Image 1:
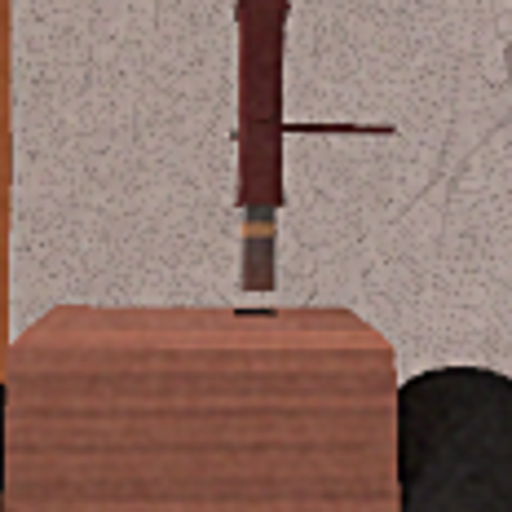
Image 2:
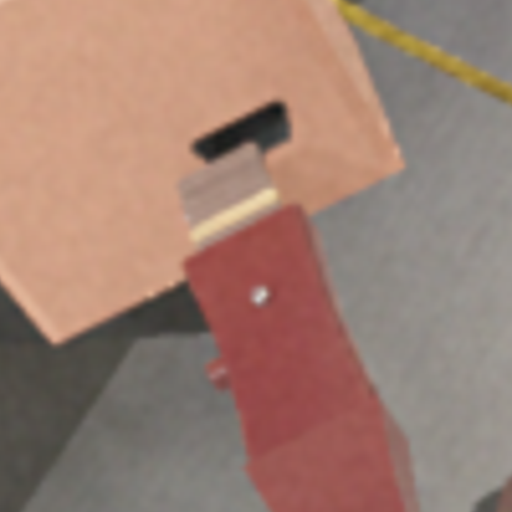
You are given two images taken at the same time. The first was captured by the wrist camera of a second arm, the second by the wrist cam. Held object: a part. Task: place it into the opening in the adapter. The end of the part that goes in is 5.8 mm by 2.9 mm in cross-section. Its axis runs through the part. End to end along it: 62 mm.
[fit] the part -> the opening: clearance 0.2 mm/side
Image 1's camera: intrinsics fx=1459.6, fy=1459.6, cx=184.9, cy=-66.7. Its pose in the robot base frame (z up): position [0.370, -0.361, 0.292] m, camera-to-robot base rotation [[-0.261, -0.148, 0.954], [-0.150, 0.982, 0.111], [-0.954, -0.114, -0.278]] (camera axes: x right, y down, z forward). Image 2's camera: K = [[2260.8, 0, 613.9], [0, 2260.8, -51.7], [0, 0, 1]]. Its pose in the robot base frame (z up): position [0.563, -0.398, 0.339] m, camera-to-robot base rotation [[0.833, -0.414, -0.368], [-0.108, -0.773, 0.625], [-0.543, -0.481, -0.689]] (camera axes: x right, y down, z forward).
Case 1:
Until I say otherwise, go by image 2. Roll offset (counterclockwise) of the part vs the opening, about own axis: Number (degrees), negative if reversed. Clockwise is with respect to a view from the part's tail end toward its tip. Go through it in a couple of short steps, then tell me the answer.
Across its tip, its midline runs from (183, 195) to (264, 153)
Matched to the opening, that would run from (183, 196) to (263, 153)
So it's rolled about 1° clockwise
Final answer: -1
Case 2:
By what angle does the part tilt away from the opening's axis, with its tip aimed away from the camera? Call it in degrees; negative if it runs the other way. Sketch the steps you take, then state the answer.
If it were straight, the part would be seen about 43° from end-on
It's seen about 44° from end-on
Its tail end leans 44 - 43 = 1° farther from the camera, so its tip points closer to the camera
Final answer: -1
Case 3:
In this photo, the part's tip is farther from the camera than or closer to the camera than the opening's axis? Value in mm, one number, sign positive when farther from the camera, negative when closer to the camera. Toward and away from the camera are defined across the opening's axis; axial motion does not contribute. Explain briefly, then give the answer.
Image 2: tip at (223, 174), opening at (246, 139)
Image 1: tip at (257, 290), opening at (256, 312)
Let g be the gap along the axis, d the offset away from image 2's camera, and s the offset to the right in image 2
s ≈ -2.0 mm
In image 2 it looks 1.7 mm out along the axis: 0.67 g + 0.74 d + 0.01 s = 1.7
In image 1 it looks 1.8 mm out along the axis: 1.0 g - 0.01 d + 0.08 s = 1.8
Solving: g = 2.0 mm, d = 0.5 mm
Final answer: 0.5
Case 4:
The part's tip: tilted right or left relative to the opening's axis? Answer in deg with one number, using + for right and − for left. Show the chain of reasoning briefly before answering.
Tip at (223, 174)
20 mm back along its center line: (308, 403)
If it were straight, that would be at (294, 405)
The difference has a component of 13.4 px right
At about 18.05 px/mm, that's 13.4 / 18.05 = 0.7 mm
Its tail end leans asin(0.7 / 20) = 2° that way, so its tip points left
Final answer: -2
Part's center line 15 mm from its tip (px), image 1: (260, 115)
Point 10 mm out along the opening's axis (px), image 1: (255, 195)
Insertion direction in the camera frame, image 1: [-0.01, 0.98, -0.18]
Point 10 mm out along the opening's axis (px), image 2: (281, 245)
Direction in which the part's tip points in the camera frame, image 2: [-0.37, -0.57, 0.73]
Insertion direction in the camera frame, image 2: [-0.33, -0.58, 0.75]
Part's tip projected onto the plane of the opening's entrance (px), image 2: (217, 154)
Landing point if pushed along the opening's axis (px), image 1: (257, 314)
